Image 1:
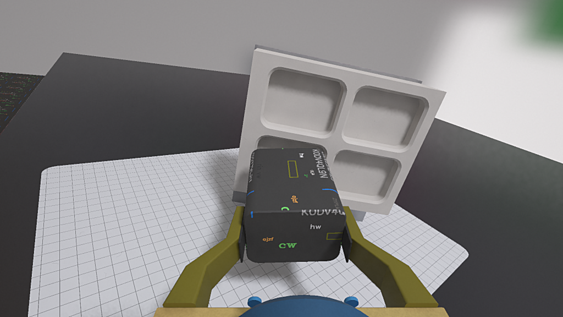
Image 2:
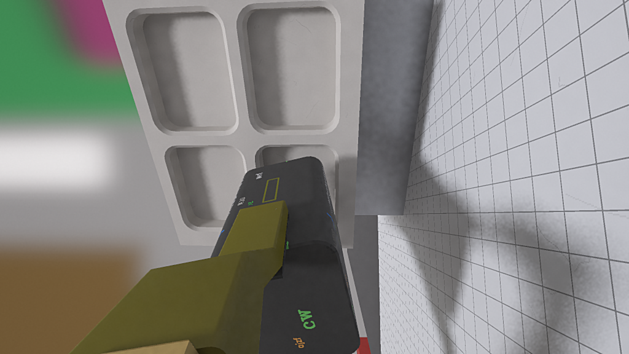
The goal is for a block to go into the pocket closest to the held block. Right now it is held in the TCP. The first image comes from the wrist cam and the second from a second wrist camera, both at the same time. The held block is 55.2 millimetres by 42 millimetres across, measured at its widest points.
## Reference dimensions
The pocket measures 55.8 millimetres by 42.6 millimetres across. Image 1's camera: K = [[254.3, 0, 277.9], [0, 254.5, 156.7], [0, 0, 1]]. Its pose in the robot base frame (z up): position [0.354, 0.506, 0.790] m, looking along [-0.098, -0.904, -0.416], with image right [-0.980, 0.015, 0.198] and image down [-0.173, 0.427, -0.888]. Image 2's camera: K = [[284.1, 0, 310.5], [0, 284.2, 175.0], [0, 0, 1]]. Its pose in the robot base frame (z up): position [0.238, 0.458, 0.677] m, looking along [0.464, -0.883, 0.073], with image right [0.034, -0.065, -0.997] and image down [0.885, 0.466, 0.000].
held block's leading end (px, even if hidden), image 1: (287, 171)
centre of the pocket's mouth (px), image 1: (287, 165)
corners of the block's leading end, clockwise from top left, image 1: (251, 149), (323, 148), (319, 190), (254, 192)
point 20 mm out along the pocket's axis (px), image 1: (289, 177)
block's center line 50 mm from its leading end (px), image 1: (292, 217)
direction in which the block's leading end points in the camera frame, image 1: [-0.03, -0.52, 0.85]
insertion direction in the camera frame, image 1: [-0.01, -0.43, 0.90]
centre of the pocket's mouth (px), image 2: (298, 192)
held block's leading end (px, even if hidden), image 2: (293, 207)
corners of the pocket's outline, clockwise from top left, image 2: (256, 148), (335, 147), (334, 231), (267, 230)
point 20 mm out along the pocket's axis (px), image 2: (294, 212)
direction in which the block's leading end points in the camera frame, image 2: [-0.03, -0.43, 0.90]
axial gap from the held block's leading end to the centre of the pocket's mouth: 13.2 mm
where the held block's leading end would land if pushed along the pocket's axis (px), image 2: (296, 194)
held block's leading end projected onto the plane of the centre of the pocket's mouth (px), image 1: (286, 163)
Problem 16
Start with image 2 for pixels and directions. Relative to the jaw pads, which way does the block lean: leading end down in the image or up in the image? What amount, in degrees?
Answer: down, 2 degrees
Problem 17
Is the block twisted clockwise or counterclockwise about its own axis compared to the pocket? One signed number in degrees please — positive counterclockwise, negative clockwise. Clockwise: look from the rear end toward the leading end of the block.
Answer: 11
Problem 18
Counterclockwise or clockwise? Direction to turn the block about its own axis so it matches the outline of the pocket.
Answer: clockwise
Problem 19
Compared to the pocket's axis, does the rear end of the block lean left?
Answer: no
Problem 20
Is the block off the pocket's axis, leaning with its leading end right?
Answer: no
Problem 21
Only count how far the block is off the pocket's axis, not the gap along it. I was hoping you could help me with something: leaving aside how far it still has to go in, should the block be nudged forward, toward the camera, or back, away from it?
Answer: forward
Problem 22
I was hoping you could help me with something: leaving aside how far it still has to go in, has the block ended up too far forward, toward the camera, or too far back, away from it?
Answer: back
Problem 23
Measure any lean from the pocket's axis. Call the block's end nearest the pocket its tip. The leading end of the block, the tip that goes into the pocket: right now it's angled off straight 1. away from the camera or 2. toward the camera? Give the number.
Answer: 1
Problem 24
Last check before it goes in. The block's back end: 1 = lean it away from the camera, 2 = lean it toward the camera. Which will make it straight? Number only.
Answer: 1
